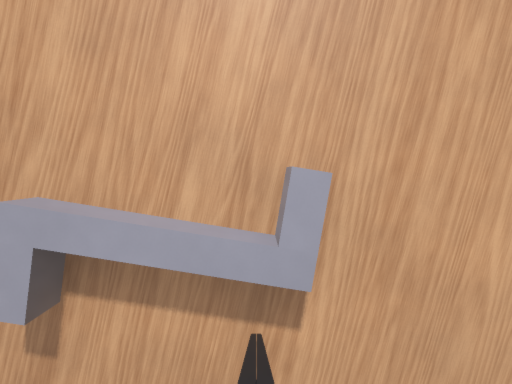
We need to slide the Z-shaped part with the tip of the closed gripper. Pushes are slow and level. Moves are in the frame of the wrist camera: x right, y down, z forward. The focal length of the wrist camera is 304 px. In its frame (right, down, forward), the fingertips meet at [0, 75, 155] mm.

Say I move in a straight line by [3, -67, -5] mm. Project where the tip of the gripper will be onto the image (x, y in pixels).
[262, 209]

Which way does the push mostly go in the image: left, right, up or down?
up

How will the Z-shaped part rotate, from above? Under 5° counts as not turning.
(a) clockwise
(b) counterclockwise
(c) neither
b

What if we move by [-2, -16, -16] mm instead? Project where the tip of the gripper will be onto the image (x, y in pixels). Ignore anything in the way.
[251, 321]
